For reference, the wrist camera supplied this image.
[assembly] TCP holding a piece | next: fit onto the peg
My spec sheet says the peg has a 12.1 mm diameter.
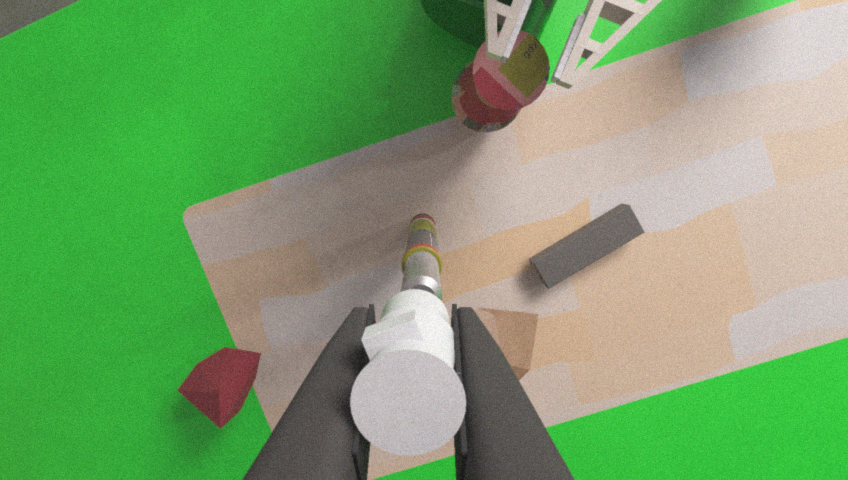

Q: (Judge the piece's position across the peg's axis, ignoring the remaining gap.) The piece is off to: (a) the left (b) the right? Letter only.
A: a
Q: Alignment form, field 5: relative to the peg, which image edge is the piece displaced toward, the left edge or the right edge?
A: Left edge
